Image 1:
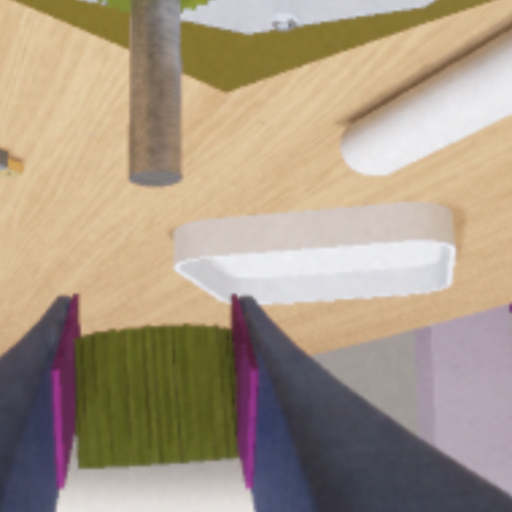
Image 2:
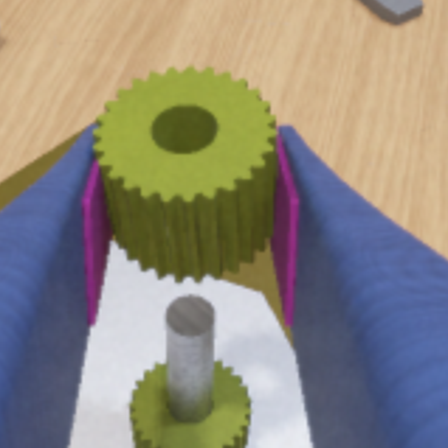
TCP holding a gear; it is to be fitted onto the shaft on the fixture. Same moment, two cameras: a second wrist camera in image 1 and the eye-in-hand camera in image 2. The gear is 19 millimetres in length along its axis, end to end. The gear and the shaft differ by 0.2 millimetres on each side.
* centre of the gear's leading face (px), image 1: x=151, y=337
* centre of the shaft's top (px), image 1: x=155, y=179
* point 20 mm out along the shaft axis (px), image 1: x=155, y=305
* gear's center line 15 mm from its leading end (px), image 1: x=158, y=434
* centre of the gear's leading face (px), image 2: x=194, y=215
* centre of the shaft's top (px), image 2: x=190, y=315
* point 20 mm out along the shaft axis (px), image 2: x=190, y=247
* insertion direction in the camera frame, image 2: [0.00, 0.77, 0.64]
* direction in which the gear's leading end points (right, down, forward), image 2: [0.07, 0.75, 0.65]
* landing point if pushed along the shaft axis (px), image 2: x=193, y=301
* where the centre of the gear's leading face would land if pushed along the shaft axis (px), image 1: x=151, y=184
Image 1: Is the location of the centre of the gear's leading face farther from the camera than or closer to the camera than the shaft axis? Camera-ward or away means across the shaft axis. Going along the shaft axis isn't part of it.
farther
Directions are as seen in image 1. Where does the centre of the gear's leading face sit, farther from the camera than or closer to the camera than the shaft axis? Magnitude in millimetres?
farther, 2.8 mm
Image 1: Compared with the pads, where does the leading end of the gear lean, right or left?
left
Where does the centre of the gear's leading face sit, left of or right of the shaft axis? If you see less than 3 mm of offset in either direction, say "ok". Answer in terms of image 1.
ok
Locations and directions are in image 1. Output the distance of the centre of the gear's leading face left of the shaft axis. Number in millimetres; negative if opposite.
0.5
